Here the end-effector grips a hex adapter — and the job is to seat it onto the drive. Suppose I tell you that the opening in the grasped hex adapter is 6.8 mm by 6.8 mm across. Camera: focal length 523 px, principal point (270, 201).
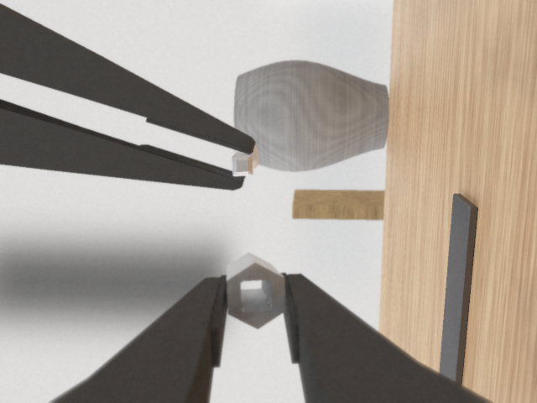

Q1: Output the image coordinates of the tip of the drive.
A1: (242, 166)
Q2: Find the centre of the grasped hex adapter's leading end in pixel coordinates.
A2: (249, 277)
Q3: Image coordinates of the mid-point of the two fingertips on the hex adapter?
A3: (254, 288)
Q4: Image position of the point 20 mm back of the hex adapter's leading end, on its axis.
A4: (252, 286)
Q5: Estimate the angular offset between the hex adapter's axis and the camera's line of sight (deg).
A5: 7 deg
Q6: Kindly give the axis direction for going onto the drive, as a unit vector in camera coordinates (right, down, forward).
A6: [-0.04, -0.12, 0.99]
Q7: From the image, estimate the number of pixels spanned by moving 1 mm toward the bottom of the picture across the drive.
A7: 3.2
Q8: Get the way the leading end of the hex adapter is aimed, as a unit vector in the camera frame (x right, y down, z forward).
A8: [-0.08, 0.03, 1.00]
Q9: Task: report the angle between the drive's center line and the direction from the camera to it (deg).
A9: 3 deg
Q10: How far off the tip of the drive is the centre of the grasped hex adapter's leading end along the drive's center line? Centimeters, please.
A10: Can't tell exactly from nearly end-on: probably 1.00 to 2.80 cm. A look from the side would help.
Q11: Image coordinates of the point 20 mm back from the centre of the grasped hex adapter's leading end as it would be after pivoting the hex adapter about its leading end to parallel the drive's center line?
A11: (249, 298)
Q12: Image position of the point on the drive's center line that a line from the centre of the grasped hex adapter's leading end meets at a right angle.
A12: (241, 168)
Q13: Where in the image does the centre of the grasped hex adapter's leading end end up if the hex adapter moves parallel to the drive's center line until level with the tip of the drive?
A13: (249, 266)
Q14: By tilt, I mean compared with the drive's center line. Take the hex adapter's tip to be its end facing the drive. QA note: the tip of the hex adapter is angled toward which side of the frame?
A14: Left
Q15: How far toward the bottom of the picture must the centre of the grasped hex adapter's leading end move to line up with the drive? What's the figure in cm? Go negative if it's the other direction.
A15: -3.20
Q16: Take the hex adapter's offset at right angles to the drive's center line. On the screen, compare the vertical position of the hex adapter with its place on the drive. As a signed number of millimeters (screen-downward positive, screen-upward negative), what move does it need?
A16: -32.0 mm
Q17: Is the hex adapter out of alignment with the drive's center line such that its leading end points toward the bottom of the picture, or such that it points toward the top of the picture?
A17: Down
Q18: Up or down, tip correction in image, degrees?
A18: Up 9°
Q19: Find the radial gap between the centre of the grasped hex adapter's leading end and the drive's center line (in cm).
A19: 3.21 cm
